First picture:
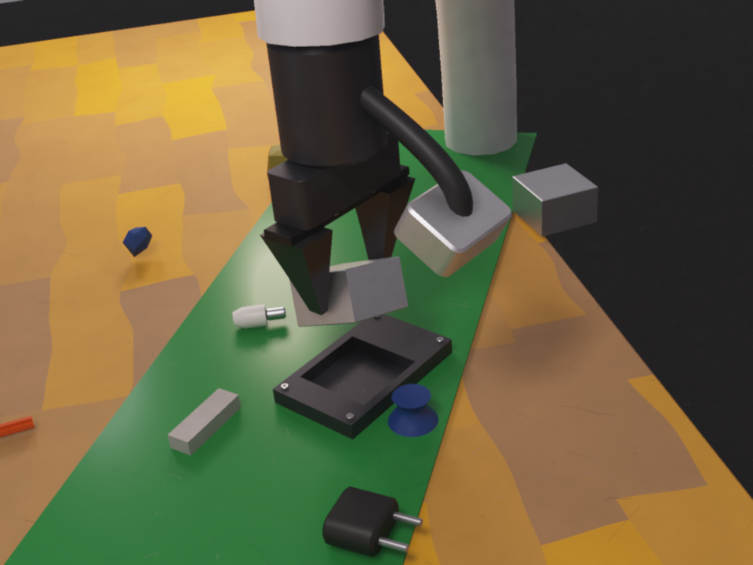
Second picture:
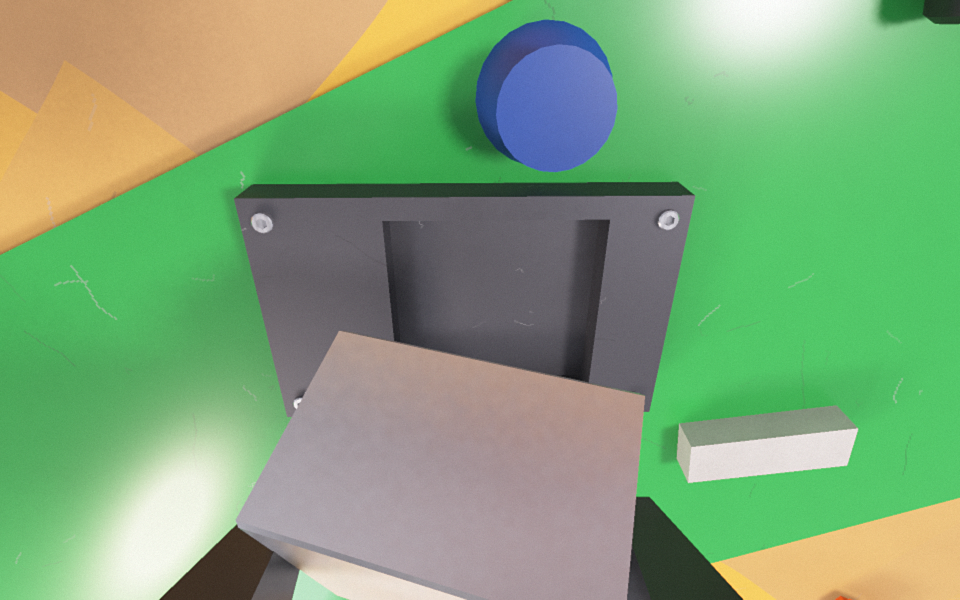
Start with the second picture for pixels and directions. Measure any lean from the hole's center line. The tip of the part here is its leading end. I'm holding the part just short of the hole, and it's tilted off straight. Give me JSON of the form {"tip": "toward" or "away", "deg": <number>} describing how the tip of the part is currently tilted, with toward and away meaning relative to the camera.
{"tip": "toward", "deg": 21}
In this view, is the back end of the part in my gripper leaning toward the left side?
Yes
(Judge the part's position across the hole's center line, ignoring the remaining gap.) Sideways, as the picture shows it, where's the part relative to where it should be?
Too far left
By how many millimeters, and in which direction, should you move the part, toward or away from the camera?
1.4 mm toward the camera
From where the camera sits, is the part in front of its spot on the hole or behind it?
behind
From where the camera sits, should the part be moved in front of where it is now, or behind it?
in front
